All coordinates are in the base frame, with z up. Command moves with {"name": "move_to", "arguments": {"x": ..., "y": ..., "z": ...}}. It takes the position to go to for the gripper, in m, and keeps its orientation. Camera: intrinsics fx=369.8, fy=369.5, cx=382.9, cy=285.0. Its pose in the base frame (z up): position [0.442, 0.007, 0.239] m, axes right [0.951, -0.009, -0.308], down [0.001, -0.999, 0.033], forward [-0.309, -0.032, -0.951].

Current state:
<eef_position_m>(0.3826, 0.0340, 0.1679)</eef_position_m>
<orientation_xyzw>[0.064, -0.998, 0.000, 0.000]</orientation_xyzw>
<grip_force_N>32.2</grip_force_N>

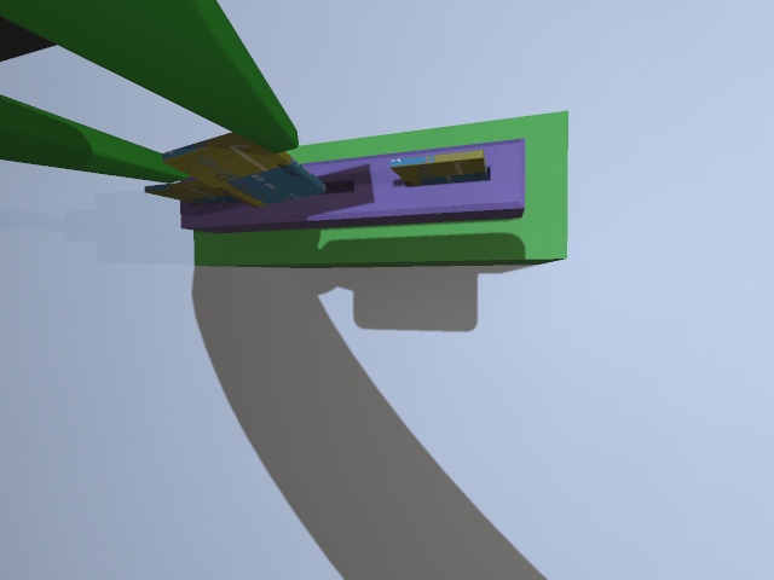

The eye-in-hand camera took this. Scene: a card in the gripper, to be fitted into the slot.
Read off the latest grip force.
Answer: 32.2 N

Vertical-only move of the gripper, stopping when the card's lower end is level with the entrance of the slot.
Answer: {"name": "move_to", "arguments": {"x": 0.3826, "y": 0.0340, "z": 0.1491}}

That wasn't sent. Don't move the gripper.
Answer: {"name": "move_to", "arguments": {"x": 0.3826, "y": 0.0340, "z": 0.1679}}
